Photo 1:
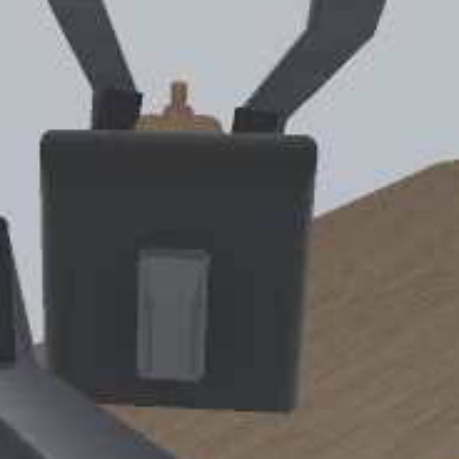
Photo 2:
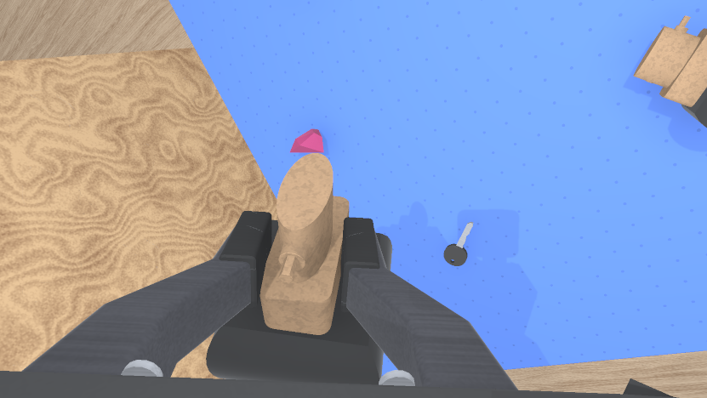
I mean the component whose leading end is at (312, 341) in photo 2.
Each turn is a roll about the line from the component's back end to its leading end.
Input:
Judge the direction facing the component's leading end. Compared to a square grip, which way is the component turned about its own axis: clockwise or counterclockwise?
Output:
counterclockwise
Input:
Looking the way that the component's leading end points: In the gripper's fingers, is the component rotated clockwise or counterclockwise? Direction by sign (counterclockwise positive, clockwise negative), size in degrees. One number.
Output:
-7
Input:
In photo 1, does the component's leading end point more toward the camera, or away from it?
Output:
toward
